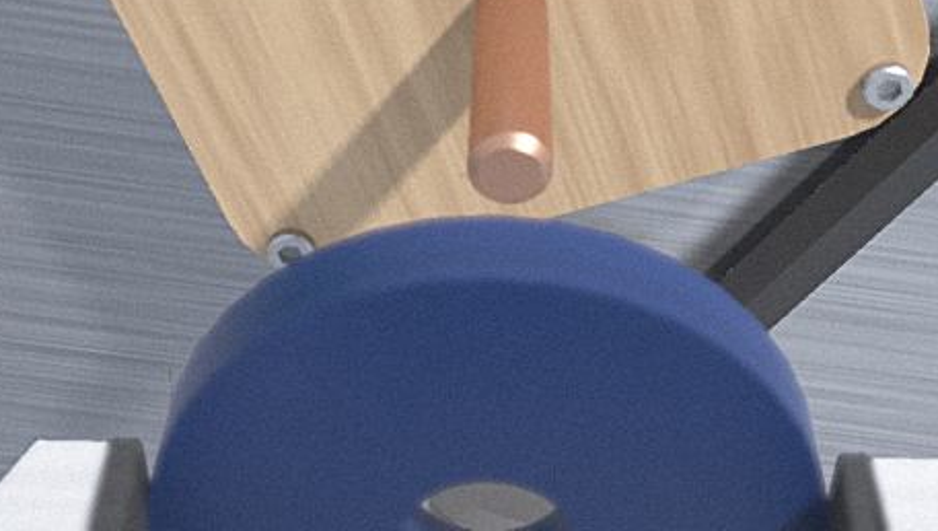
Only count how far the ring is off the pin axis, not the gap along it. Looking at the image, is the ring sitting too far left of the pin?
Yes

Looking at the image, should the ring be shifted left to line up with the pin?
No

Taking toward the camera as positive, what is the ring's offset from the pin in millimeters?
6 mm

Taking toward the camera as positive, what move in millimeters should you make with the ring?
-6 mm

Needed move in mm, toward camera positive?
-6 mm
